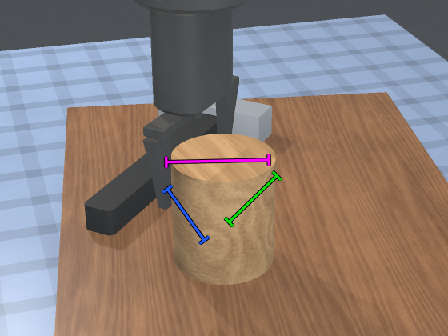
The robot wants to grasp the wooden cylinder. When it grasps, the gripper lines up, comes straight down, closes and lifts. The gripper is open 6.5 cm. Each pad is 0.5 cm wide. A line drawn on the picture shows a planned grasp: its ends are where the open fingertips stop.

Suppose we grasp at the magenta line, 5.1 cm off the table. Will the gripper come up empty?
Yes
